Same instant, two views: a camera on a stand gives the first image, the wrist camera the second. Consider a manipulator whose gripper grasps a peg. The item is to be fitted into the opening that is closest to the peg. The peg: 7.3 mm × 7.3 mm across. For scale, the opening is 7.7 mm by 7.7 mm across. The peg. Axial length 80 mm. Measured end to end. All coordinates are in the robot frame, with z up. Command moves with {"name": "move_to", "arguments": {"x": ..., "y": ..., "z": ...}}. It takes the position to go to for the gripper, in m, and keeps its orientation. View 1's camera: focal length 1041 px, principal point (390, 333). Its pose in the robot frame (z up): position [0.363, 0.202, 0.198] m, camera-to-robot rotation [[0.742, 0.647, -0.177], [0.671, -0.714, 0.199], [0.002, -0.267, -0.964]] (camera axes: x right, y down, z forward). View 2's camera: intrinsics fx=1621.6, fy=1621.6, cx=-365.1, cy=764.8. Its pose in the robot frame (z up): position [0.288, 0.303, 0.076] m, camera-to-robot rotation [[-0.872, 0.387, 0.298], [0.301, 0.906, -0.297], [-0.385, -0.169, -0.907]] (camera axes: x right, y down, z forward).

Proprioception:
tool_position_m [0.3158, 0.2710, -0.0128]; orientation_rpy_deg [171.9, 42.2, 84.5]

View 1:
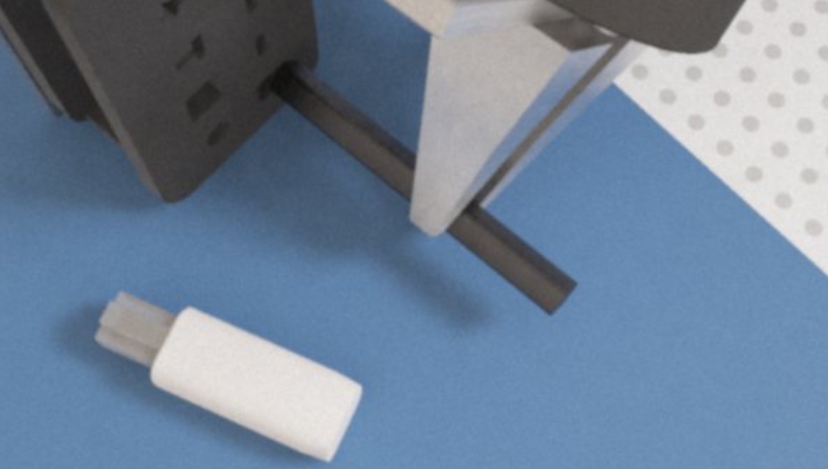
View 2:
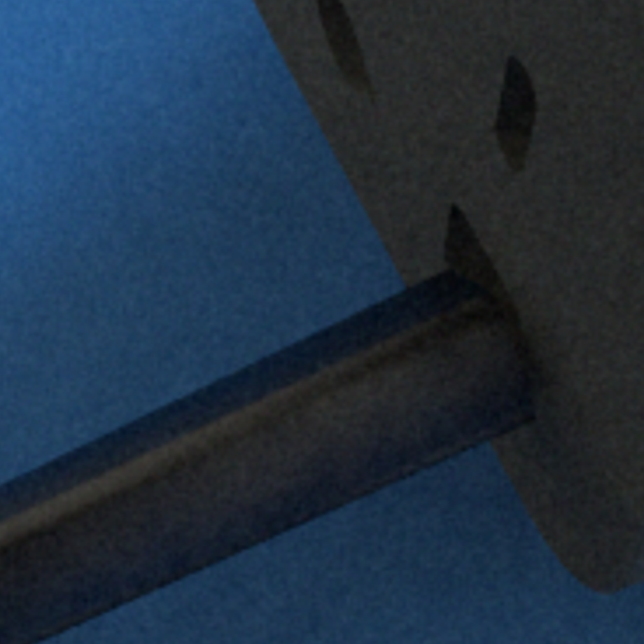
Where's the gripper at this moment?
[0.3158, 0.2710, -0.0128]
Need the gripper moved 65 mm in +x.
{"name": "move_to", "arguments": {"x": 0.3808, "y": 0.2710, "z": -0.0128}}
